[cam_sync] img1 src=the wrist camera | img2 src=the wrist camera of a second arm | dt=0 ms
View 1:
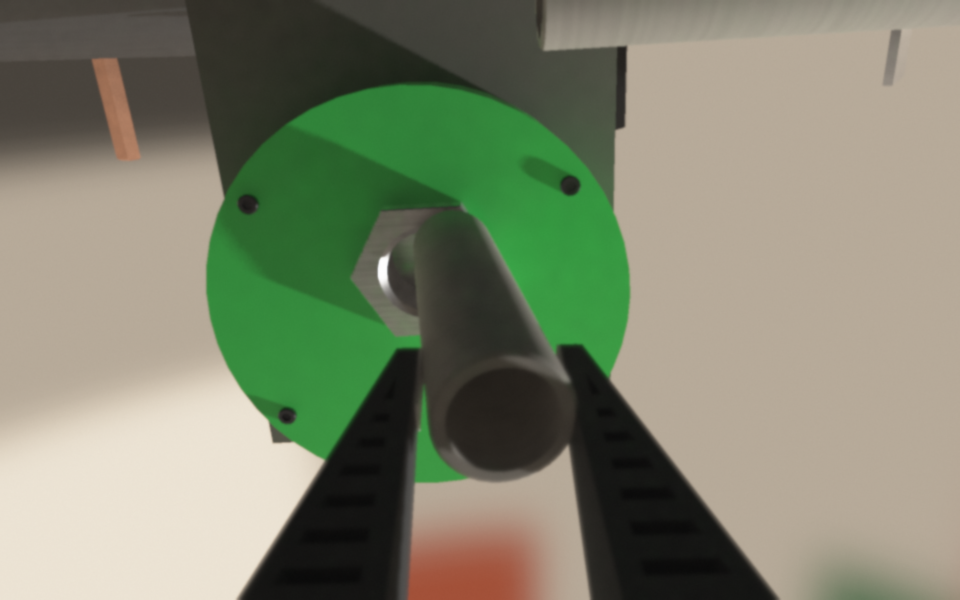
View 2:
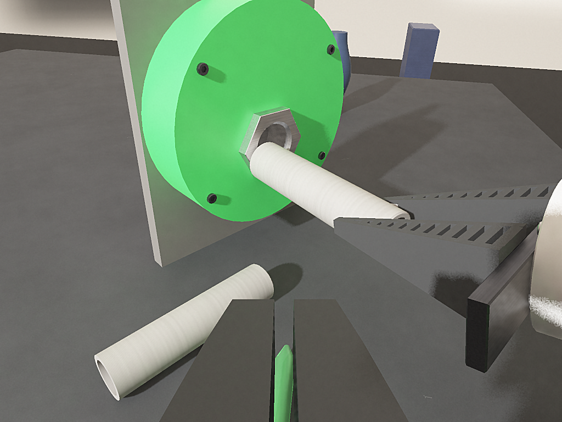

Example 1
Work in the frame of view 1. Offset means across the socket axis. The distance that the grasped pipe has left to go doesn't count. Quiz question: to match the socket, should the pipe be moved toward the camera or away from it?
Away from it
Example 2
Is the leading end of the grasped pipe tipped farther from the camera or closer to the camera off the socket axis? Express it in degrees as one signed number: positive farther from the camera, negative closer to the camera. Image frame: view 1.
1
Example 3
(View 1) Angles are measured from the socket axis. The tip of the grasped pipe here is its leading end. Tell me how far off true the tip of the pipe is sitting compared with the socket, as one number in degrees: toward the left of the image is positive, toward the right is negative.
6°
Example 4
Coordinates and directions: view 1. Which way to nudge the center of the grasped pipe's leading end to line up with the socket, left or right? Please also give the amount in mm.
left, 7.2 mm
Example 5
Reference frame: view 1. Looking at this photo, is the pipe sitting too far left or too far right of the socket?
It's sitting too far right.
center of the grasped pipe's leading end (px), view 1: [452, 249]
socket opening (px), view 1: [426, 274]
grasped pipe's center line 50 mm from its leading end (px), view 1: [469, 303]
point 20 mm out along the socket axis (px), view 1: [422, 294]
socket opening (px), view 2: [275, 144]
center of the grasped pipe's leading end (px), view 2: [266, 160]
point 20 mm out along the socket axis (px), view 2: [296, 154]
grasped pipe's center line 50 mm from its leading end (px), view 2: [316, 190]
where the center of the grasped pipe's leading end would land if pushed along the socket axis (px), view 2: [264, 160]
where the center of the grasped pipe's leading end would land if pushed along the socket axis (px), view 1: [452, 248]
